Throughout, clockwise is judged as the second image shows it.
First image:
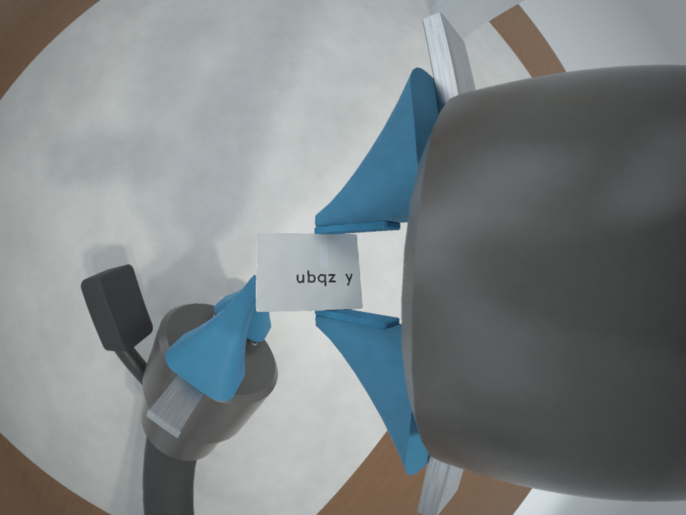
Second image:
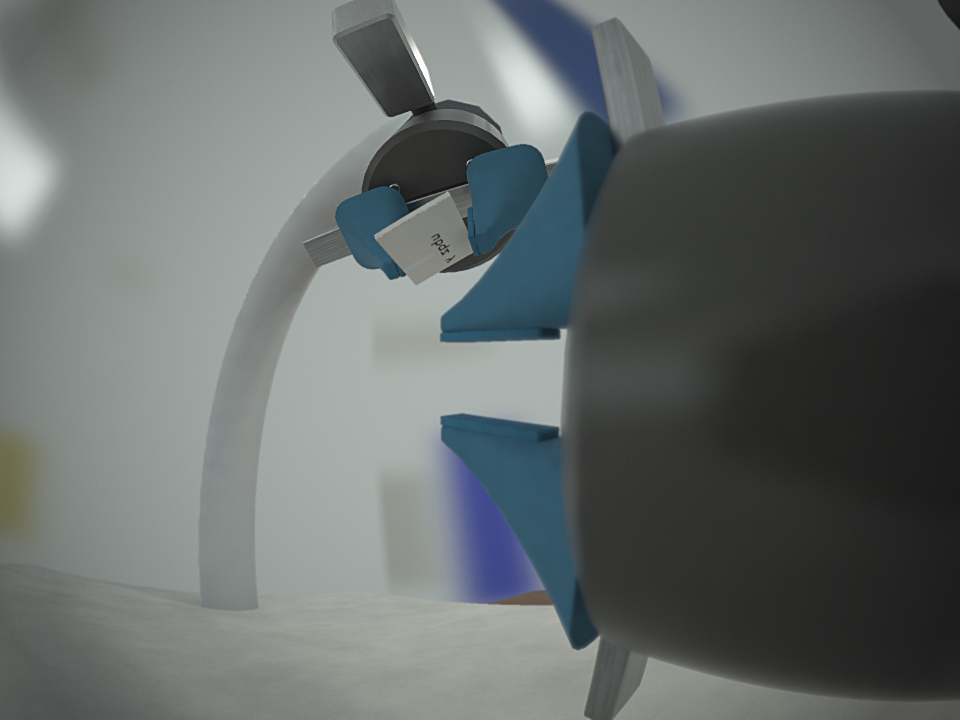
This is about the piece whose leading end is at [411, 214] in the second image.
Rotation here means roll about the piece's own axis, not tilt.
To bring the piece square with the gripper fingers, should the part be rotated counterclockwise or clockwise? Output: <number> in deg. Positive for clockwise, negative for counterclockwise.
+16.6
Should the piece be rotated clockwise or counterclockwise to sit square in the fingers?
clockwise
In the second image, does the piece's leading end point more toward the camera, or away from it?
toward
